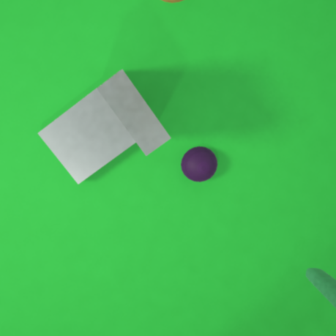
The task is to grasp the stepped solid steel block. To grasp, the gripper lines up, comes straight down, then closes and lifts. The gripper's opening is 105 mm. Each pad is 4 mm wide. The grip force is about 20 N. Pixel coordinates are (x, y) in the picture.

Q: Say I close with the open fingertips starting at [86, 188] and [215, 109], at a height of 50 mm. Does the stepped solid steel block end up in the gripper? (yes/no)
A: no
